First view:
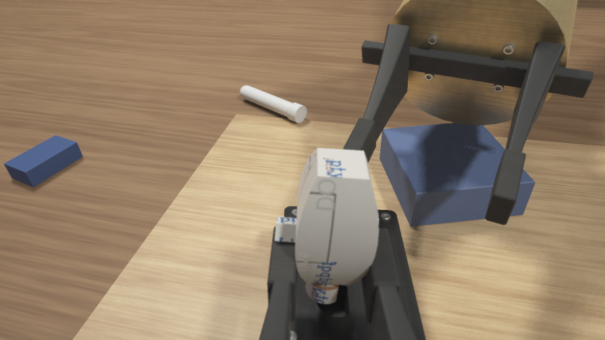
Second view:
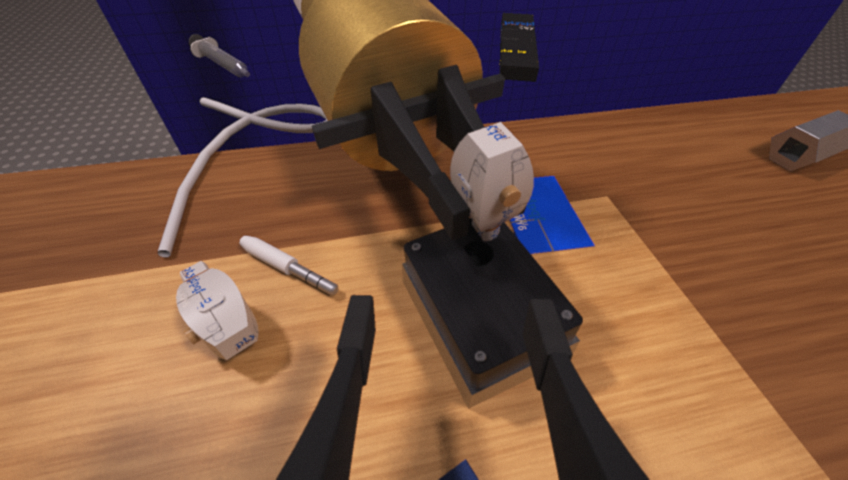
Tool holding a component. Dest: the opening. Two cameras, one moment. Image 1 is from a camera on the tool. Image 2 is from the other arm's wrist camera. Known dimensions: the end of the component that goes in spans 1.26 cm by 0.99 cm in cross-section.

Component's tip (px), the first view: (324, 289)
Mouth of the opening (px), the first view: (336, 299)
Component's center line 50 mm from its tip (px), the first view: (341, 164)
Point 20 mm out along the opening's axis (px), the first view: (341, 261)
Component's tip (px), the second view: (484, 230)
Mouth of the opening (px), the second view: (477, 253)
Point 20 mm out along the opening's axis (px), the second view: (480, 223)
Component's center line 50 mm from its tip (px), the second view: (494, 140)
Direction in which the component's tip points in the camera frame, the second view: [0.06, 0.59, 0.81]
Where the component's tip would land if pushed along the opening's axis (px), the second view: (483, 244)
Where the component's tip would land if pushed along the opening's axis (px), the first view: (322, 307)

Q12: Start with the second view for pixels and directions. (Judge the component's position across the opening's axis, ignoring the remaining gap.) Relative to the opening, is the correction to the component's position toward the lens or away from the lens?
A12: Toward the lens

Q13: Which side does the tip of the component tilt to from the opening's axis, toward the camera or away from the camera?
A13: Away

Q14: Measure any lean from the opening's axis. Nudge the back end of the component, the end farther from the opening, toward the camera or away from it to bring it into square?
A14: Away from it
